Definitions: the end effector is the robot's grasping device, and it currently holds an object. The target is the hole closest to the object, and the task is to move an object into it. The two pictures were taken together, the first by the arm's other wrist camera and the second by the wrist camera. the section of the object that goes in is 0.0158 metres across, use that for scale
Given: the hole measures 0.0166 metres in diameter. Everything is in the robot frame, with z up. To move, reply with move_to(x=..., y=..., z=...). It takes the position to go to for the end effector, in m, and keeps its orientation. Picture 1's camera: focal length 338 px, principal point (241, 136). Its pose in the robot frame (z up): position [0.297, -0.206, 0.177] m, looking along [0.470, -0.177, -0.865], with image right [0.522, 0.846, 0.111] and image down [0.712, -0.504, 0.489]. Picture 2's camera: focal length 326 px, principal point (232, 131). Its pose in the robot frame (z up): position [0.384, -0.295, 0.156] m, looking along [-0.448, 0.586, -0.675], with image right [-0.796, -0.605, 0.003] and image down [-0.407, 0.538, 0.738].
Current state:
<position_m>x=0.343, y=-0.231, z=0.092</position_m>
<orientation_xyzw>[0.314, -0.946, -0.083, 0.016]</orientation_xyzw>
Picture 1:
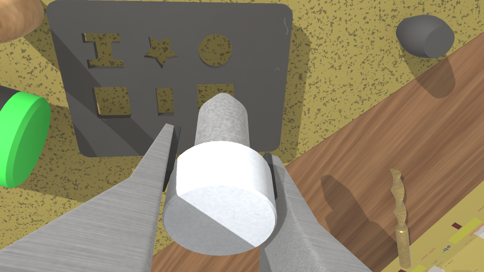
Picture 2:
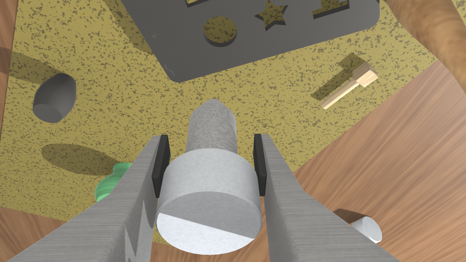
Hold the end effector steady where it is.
move_to(x=0.343, y=-0.231, z=0.092)
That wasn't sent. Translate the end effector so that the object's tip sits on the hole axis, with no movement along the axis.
move_to(x=0.341, y=-0.230, z=0.092)
